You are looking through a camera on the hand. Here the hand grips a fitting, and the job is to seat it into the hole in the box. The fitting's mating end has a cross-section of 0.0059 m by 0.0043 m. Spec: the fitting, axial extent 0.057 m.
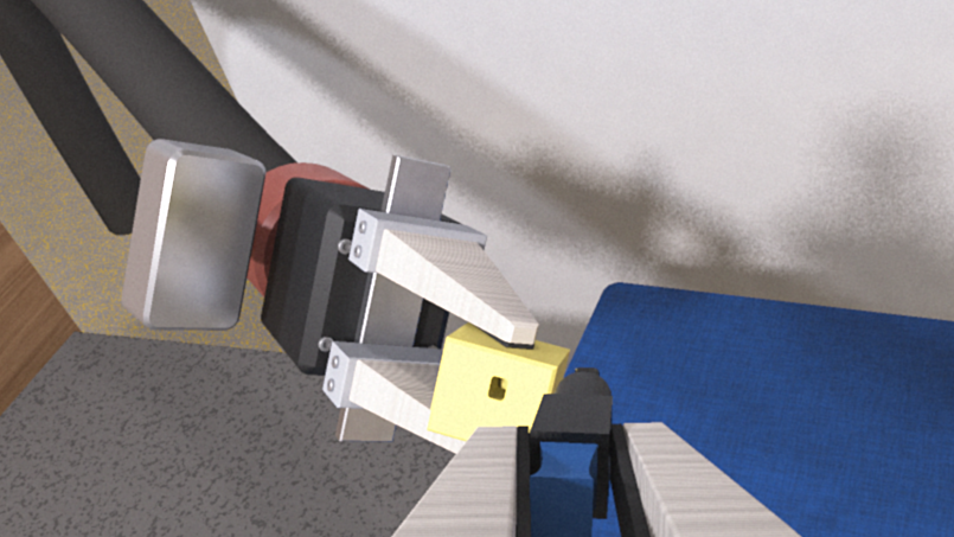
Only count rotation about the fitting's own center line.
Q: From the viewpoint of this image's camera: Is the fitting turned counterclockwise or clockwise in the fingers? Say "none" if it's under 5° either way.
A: none

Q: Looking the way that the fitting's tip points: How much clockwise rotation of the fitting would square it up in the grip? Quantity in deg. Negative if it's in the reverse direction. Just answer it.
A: -2

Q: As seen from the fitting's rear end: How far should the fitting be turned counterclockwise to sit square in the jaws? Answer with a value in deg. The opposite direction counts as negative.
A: 2

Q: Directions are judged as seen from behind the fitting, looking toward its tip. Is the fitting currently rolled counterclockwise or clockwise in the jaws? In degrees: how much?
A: Clockwise, 2°

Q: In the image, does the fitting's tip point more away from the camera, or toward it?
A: Away
